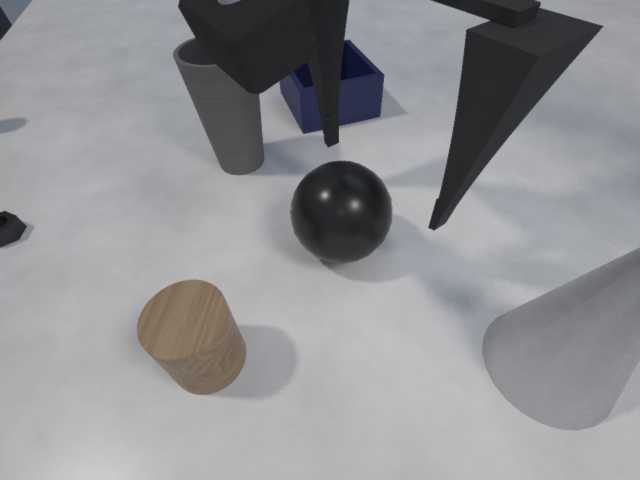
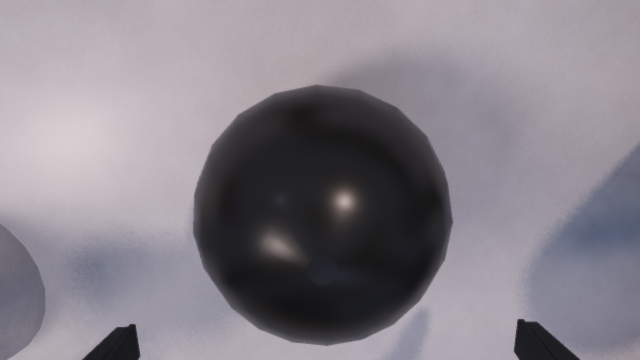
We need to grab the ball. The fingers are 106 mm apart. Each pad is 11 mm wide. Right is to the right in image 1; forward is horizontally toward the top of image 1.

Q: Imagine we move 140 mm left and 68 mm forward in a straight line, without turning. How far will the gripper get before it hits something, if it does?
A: About 27 mm
